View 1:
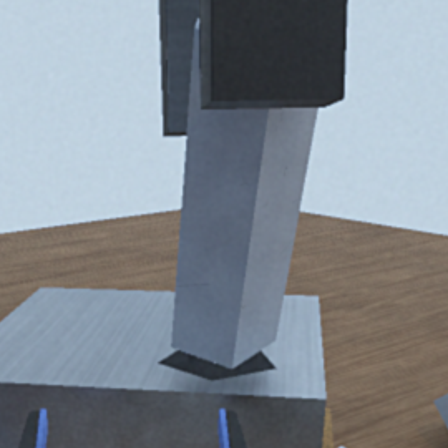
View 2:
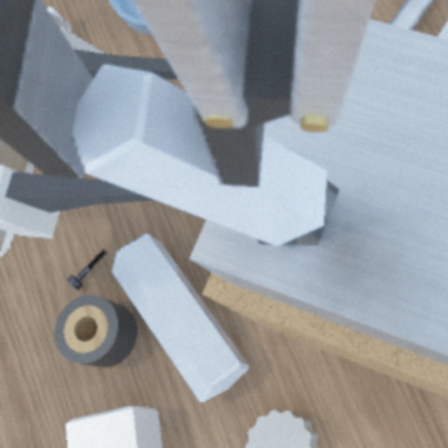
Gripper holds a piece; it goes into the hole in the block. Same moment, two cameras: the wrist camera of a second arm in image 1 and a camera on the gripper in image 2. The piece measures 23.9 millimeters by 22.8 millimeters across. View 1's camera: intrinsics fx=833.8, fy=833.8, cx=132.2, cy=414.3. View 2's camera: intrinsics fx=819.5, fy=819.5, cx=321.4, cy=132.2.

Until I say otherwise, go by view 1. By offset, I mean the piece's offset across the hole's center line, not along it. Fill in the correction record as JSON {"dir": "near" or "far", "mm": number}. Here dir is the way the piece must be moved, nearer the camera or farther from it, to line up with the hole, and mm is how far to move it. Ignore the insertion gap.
{"dir": "near", "mm": 2.2}

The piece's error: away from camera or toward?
Away from the camera.

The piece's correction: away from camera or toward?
Toward the camera.

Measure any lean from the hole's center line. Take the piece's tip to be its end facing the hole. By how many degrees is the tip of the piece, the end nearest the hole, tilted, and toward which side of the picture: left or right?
4° to the left

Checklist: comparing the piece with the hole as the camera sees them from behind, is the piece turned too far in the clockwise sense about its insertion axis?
No

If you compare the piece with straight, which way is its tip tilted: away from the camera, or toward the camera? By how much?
Away from the camera, 21 degrees
